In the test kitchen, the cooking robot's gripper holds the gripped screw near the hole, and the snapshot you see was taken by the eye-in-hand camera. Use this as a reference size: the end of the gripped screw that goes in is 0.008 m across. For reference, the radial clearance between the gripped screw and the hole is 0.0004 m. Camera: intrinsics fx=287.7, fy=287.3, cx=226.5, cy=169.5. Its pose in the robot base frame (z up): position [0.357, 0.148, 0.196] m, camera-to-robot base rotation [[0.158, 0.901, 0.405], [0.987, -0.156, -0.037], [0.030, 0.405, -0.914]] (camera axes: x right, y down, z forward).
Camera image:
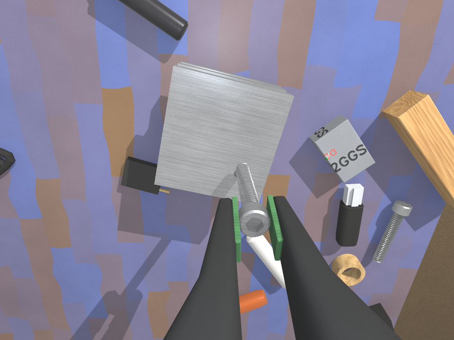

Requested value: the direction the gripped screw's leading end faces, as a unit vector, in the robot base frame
[0.01, -0.01, -1.00]

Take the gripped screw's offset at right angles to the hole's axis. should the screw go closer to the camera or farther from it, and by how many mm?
farther from the camera, 6.7 mm

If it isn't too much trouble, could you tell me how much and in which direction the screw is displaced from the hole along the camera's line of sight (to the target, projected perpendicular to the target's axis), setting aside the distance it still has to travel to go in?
6.7 mm toward the camera

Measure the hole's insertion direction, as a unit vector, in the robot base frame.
[0.00, 0.00, -1.00]

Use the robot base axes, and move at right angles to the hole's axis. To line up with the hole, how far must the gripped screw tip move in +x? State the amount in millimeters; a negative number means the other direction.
6.7
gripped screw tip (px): (242, 168)
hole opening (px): (241, 174)
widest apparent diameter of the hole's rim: 15 px
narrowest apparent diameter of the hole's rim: 13 px
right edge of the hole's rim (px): (248, 173)
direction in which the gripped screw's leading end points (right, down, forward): [-0.03, -0.39, 0.92]
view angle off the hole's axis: 25 degrees
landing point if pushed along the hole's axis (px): (241, 164)
